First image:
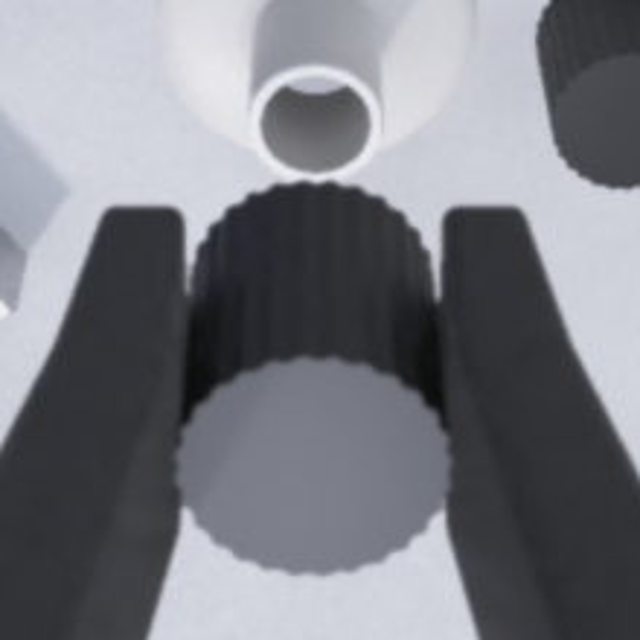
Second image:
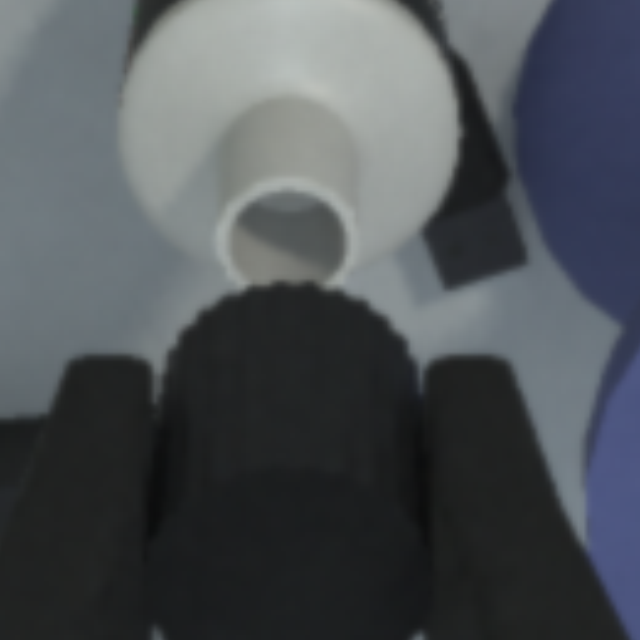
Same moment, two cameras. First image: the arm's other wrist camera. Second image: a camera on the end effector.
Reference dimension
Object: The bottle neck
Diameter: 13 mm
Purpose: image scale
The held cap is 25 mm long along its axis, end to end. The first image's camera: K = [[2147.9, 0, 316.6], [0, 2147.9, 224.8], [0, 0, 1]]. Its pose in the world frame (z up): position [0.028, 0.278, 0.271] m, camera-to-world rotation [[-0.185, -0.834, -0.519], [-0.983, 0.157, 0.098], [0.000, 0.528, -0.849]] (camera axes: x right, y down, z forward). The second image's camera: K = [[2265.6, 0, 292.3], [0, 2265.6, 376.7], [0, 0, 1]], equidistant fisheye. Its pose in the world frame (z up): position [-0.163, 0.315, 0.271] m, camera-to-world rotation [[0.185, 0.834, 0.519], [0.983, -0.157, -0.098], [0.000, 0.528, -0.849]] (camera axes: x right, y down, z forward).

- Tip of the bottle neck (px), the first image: [315, 125]
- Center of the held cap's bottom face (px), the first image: [312, 283]
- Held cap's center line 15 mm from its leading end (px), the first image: [313, 389]
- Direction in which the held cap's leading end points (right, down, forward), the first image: [-0.01, -0.53, 0.85]
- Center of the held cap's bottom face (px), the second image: [290, 393]
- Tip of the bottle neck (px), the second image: [287, 243]
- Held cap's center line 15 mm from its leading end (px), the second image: [289, 503]
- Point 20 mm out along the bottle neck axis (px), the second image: [287, 361]
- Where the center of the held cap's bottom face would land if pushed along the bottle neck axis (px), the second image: [290, 236]
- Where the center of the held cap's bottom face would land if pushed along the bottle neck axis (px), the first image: [312, 131]
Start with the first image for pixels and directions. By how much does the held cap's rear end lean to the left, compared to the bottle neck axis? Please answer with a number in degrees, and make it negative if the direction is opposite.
-0.3
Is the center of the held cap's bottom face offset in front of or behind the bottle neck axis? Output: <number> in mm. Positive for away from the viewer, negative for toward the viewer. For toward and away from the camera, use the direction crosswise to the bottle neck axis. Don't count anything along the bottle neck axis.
0.7
